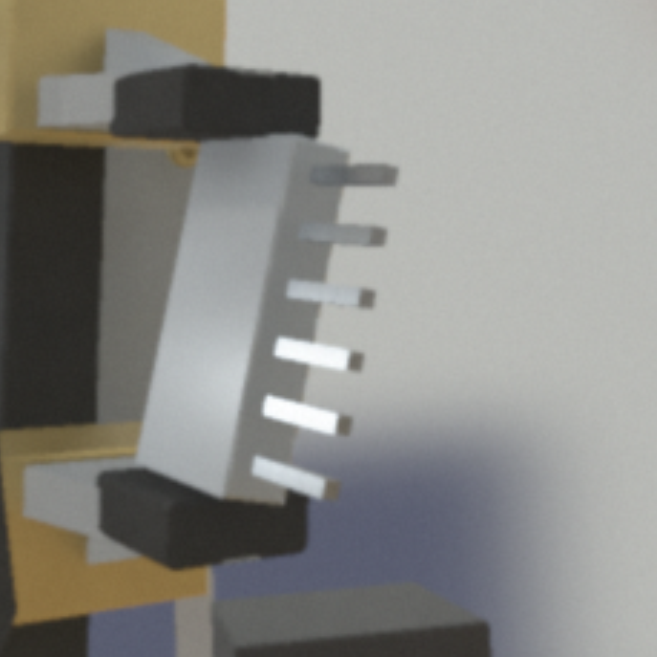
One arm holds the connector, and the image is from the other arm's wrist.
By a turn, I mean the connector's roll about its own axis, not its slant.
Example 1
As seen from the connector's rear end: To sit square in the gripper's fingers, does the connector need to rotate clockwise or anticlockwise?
Clockwise
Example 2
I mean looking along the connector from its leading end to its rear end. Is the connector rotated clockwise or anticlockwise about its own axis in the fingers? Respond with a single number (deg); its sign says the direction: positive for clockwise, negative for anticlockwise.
11
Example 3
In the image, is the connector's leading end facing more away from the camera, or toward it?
Toward
